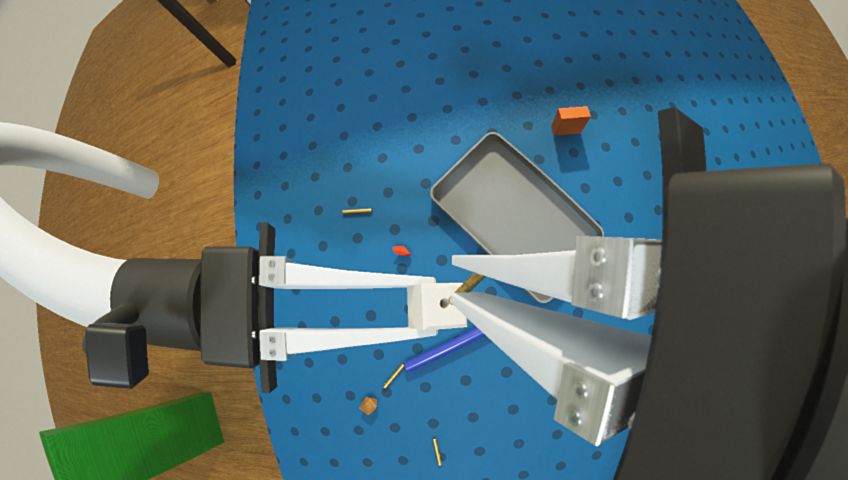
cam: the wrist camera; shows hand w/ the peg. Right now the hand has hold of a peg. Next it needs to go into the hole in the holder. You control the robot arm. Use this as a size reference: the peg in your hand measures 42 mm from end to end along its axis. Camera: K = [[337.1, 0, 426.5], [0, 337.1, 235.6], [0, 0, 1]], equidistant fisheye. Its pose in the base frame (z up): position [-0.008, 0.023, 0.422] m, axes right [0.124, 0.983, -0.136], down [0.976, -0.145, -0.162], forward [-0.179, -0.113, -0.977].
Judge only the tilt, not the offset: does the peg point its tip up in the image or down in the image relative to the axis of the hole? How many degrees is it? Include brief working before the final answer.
Tip at [452, 301]
30 mm back along its center line: [474, 279]
If it were straight, that would be at [478, 299]
The difference has a component of 19.5 px up in the image
At about 2.01 px/mm, that's 19.5 / 2.01 = 9.7 mm
Its tail end leans asin(9.7 / 30) = 19° that way, so its tip points down in the image
So: down, 19°

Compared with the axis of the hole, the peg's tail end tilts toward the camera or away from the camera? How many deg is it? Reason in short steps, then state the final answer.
Tip at [452, 301]
30 mm back along its center line: [474, 279]
If it were straight, that would be at [478, 299]
The difference has a component of 1.3 px toward the camera
At about 1.75 px/mm, that's 1.3 / 1.75 = 0.7 mm
Its tail end leans asin(0.7 / 30) = 1° that way, so its tip points away from the camera
So: toward, 1°

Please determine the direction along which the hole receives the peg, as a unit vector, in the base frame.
[-0.01, -0.49, -0.87]

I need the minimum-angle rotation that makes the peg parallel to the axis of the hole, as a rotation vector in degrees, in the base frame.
[0, 17, -9]
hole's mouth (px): [444, 303]
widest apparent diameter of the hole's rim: 11 px
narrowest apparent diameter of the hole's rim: 10 px
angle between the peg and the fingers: 33°
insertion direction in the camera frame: [-0.36, 0.20, 0.91]
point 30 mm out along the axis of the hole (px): [468, 302]
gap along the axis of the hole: 11.7 mm
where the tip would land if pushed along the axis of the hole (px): [443, 301]
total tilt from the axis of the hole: 19°
